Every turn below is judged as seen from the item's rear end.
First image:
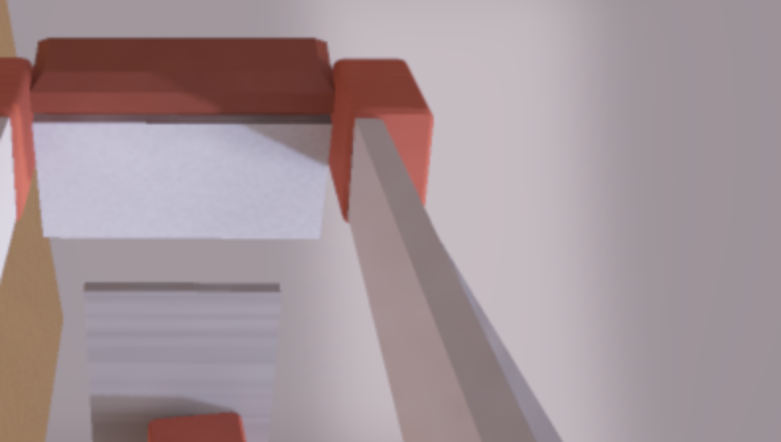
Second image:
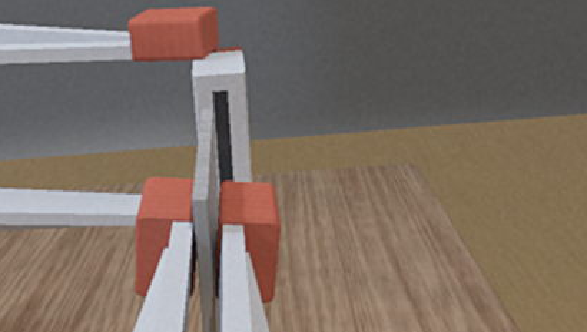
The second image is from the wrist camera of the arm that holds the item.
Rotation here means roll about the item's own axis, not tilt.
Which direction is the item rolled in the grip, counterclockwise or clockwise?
counterclockwise
